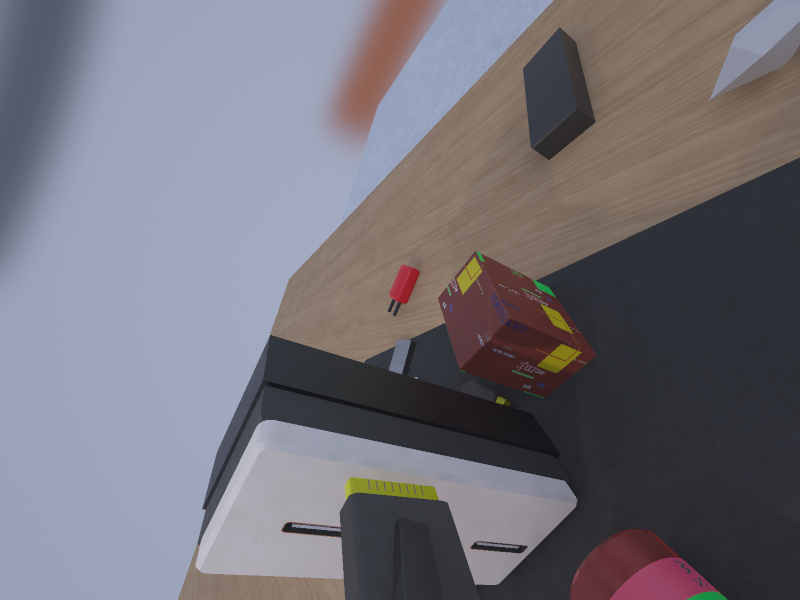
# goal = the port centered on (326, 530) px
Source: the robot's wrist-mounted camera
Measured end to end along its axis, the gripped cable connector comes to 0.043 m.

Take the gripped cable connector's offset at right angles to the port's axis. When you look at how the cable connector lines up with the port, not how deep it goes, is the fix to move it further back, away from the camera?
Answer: Yes
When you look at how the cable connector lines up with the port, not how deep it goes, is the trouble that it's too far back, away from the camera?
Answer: No
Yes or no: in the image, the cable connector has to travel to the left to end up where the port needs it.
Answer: Yes
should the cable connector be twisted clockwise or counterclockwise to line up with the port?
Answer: clockwise
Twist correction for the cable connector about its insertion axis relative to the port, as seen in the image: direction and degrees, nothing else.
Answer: clockwise 4°
